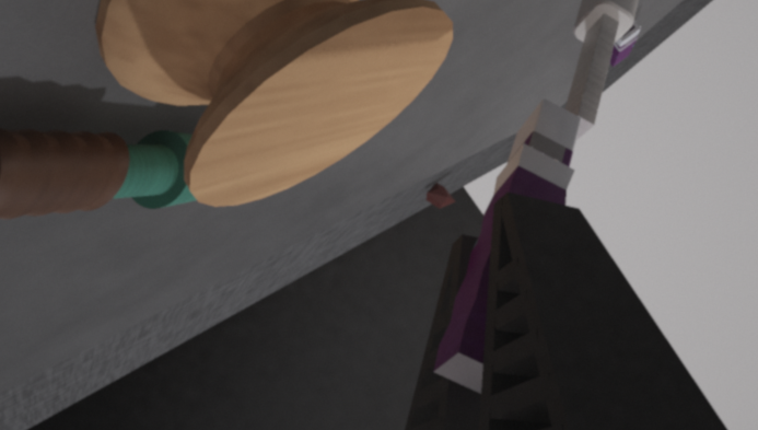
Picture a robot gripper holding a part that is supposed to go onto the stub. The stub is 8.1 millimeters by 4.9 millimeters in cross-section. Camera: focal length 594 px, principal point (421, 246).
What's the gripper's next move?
Tilt the part's back end 6 deg farther from the camera, pivoting on its leading end. Turn it 4 deg clockwise, as seen from its back end. Move the part 6.4 mm right and 3.0 mm farther from the camera. Then slide it straight on.
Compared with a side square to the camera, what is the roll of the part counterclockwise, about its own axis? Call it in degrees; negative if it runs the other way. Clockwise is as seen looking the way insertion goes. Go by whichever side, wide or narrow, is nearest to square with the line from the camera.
-18
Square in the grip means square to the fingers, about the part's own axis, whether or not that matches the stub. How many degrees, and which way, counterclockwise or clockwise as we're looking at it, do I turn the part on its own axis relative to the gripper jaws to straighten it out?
4 degrees clockwise
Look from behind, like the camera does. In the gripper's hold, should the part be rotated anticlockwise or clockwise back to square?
It should be rotated clockwise by 4 degrees.
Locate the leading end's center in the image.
(548, 125)
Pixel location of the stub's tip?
(576, 128)
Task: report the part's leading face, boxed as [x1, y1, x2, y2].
[516, 97, 583, 151]
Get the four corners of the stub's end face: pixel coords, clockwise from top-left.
(558, 132), (577, 115), (594, 125), (574, 141)
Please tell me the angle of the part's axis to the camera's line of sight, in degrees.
43 deg
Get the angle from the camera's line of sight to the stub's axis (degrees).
50 deg
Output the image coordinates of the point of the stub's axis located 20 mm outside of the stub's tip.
(558, 196)
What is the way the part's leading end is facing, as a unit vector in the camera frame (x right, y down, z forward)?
[0.31, -0.79, 0.53]
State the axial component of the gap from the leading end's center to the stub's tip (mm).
3.4 mm
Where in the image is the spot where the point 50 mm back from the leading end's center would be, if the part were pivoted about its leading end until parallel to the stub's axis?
(493, 317)
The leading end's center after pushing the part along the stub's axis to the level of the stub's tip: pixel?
(551, 114)
